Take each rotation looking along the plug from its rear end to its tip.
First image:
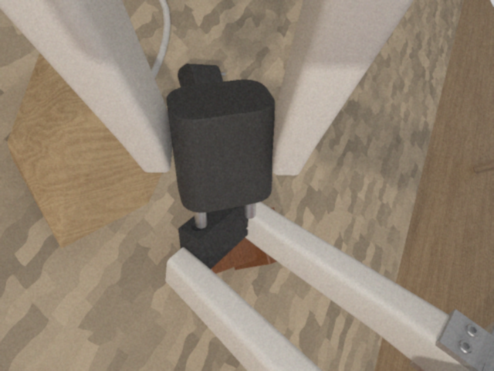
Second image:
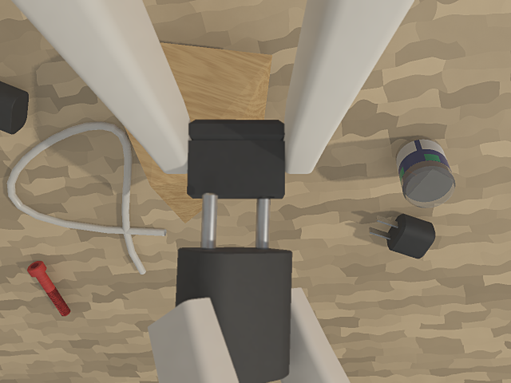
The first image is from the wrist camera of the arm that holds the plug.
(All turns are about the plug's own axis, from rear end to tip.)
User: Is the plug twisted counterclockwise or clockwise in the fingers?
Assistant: Counterclockwise
